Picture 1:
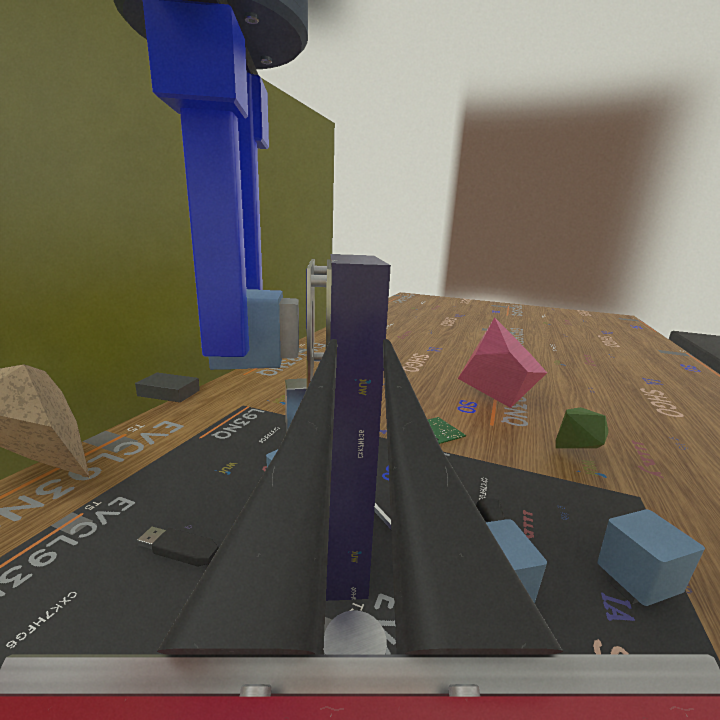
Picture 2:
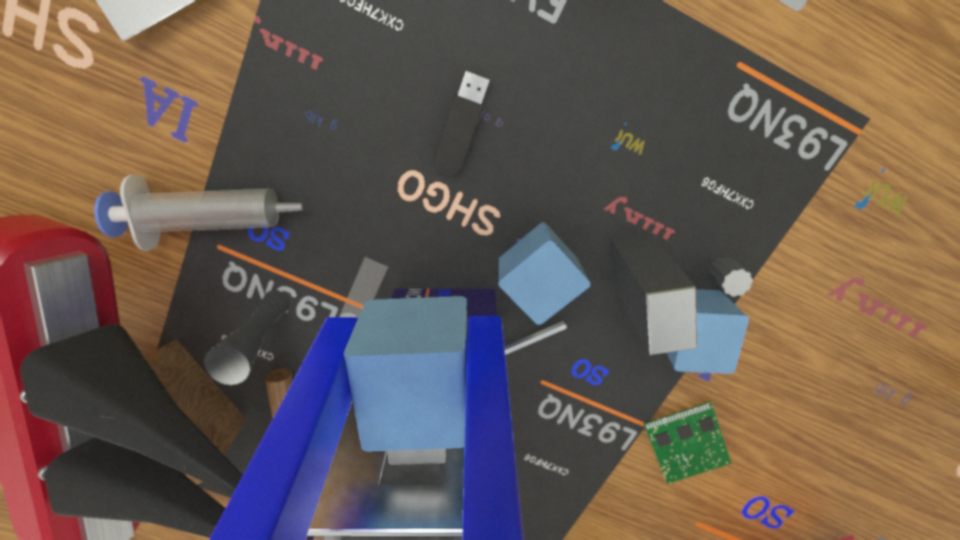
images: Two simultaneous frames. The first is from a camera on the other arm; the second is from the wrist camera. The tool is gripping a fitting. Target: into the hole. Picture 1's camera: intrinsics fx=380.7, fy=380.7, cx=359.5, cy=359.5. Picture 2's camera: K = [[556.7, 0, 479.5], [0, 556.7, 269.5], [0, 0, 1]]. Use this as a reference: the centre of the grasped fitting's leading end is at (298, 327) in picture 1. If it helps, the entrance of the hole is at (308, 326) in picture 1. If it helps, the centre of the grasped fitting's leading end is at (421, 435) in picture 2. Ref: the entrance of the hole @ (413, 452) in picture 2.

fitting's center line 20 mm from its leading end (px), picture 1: (256, 327)
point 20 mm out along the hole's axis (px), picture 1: (267, 325)
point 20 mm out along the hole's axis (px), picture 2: (410, 398)
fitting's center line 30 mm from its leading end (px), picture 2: (413, 352)
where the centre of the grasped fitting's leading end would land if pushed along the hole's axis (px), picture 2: (422, 449)
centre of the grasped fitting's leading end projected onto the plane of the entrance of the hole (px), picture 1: (309, 328)

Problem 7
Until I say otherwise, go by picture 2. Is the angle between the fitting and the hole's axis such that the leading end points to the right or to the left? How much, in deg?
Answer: right, 2°

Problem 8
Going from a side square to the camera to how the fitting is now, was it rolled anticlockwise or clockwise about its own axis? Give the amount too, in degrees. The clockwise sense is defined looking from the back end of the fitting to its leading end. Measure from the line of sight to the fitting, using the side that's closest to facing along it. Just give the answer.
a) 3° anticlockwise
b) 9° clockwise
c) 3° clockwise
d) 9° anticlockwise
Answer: b

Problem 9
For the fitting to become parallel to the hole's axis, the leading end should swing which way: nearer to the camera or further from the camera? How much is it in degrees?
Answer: 0°

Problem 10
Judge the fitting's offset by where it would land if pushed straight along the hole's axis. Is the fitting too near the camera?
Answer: No

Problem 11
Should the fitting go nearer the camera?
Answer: Yes
